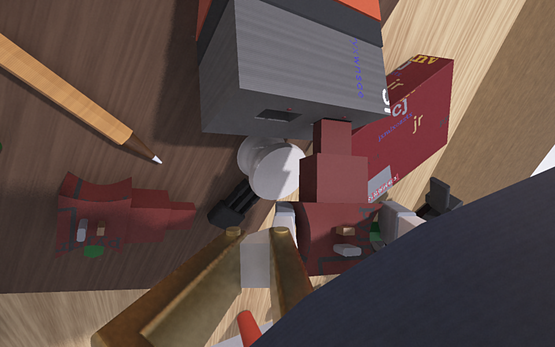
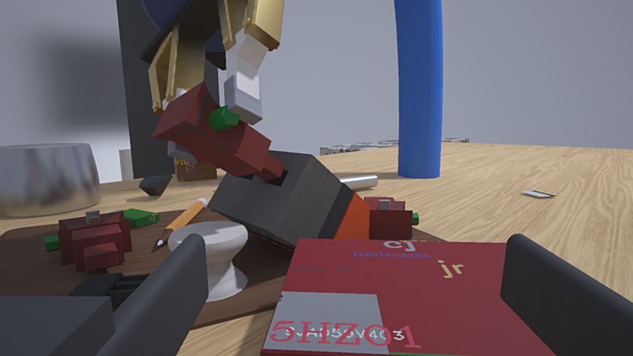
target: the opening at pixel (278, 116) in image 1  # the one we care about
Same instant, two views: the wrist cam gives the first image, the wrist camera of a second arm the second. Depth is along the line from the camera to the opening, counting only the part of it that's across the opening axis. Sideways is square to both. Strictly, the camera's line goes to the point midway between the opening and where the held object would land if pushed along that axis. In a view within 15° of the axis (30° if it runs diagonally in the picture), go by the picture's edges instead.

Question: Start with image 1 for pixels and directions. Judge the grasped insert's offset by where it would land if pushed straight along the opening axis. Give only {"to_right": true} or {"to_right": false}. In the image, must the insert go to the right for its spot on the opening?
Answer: {"to_right": false}
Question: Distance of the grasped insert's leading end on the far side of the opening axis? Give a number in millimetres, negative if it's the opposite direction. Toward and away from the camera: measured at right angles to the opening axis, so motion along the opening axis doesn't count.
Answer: 16
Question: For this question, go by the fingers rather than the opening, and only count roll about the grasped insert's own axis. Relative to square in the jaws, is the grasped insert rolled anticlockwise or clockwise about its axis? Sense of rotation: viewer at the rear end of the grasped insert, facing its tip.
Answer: clockwise
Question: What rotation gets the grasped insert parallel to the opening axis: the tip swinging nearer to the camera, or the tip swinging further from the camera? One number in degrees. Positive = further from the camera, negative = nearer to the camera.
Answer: 0
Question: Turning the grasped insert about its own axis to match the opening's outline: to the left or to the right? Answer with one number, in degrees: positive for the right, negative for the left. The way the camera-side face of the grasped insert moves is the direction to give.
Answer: 13
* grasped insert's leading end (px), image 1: (331, 123)
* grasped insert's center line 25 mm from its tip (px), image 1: (331, 174)
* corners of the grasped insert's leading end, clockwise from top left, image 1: (313, 123), (321, 119), (350, 122), (340, 127)
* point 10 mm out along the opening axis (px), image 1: (280, 138)
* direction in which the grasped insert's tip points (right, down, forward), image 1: [0.02, -1.00, 0.09]
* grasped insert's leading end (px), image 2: (274, 172)
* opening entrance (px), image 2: (248, 171)
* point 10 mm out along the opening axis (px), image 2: (237, 163)
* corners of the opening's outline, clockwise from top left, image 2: (244, 163), (259, 165), (251, 180), (236, 176)
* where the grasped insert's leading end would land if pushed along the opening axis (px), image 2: (275, 173)
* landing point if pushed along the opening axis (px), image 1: (331, 121)
